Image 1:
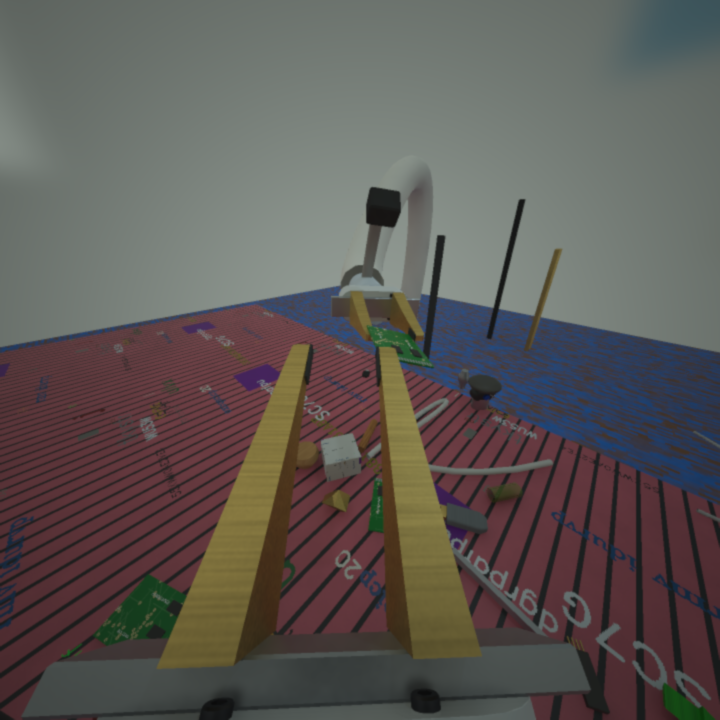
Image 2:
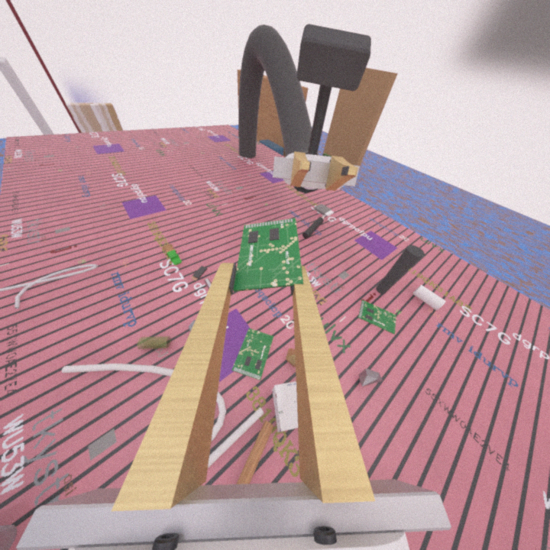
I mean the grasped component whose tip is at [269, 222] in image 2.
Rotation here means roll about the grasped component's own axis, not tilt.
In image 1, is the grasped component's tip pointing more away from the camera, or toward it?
toward
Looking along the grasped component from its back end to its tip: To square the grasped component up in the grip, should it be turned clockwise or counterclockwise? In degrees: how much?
12° clockwise
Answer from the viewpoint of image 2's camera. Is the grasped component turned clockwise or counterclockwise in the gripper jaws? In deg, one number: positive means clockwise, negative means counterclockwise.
-12
